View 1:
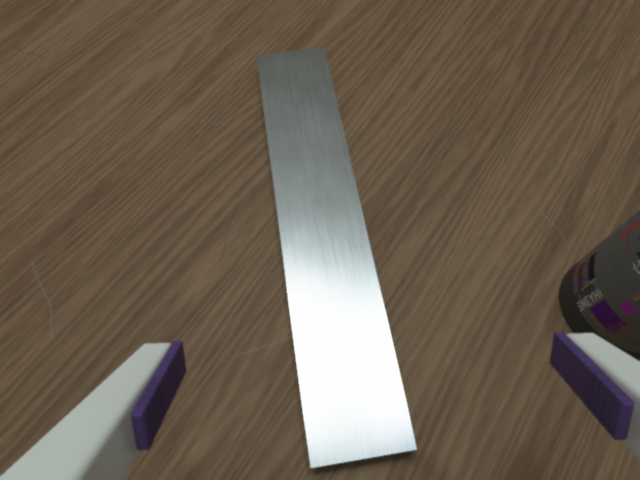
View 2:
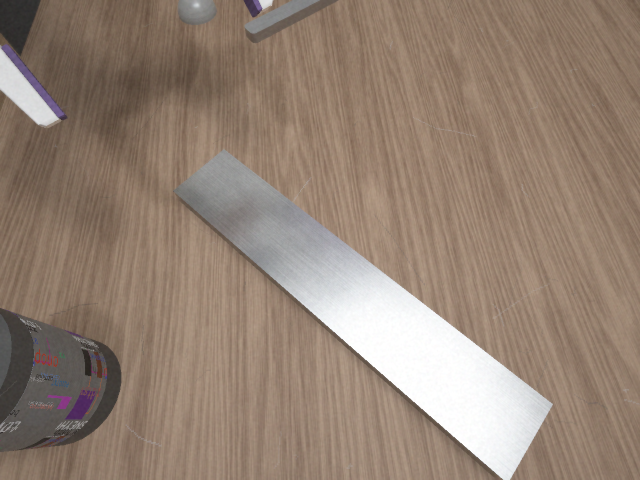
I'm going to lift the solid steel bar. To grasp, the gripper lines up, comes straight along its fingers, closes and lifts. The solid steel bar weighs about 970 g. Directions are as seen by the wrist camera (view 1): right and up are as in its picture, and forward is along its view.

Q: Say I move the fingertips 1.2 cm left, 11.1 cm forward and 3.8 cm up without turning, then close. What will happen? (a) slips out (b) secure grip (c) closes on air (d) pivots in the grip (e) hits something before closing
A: c
